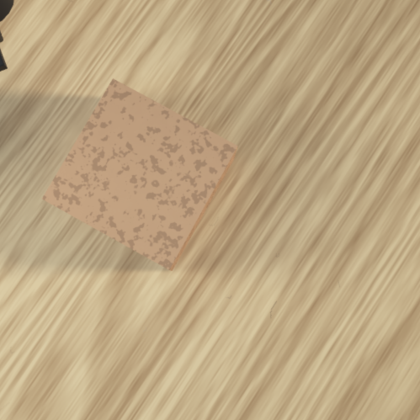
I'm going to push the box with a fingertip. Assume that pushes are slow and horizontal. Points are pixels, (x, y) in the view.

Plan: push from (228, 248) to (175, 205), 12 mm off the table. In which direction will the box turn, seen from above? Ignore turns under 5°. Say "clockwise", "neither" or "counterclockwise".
neither
